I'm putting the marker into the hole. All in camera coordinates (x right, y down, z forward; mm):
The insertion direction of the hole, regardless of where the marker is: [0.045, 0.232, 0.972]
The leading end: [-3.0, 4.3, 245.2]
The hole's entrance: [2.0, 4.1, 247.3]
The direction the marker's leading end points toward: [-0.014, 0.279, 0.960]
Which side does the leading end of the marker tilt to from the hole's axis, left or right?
Left
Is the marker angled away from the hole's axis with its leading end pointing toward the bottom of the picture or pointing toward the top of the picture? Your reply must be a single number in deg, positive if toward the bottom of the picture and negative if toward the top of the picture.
3
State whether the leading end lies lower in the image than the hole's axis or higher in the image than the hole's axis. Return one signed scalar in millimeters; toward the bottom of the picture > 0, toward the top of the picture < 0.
1
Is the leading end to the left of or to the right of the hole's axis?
Left
